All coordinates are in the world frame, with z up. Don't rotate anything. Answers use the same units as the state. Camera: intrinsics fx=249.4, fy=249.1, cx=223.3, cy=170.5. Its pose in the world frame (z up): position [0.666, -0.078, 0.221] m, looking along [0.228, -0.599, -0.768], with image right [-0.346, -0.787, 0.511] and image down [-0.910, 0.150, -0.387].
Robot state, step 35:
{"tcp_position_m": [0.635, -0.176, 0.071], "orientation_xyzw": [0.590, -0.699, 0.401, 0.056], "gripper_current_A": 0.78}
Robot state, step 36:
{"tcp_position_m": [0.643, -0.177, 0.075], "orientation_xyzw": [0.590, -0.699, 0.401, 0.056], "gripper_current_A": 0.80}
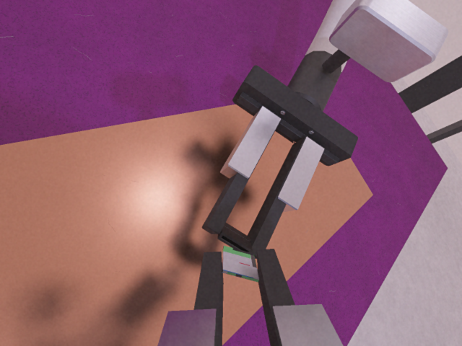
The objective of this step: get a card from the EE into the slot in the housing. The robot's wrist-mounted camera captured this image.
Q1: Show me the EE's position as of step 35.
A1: [0.635, -0.176, 0.071]
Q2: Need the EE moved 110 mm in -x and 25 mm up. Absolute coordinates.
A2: [0.533, -0.177, 0.100]
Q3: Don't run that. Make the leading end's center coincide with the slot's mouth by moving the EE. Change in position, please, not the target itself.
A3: [0.005, -0.002, -0.005]
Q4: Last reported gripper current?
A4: 0.80 A
